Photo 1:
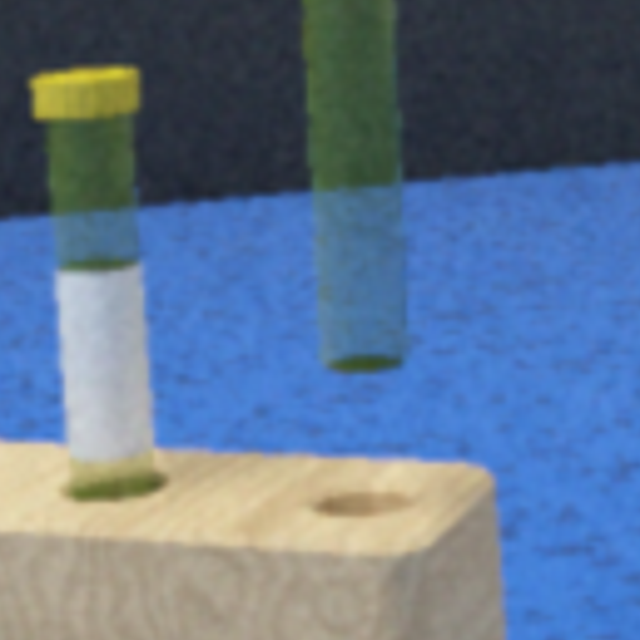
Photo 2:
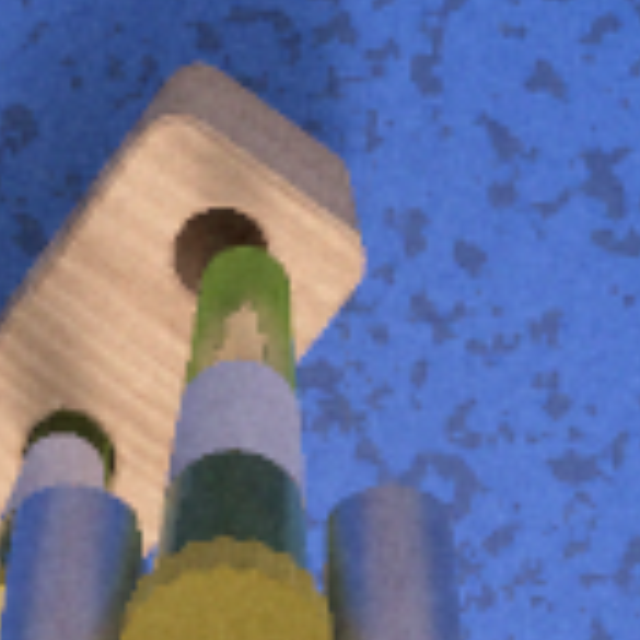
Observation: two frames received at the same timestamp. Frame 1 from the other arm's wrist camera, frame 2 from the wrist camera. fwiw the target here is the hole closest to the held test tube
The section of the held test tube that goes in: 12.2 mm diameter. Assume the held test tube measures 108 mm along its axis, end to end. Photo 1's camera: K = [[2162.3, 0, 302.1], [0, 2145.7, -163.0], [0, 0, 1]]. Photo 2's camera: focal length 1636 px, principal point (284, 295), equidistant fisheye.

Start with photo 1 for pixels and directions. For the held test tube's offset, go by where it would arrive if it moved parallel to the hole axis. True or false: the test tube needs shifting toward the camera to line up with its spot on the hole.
False
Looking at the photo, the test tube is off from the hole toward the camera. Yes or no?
Yes
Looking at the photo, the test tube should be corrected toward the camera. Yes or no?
No
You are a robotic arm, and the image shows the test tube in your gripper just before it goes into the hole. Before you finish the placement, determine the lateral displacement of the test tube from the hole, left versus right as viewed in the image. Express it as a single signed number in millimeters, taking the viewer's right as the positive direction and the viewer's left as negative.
+1.4 mm
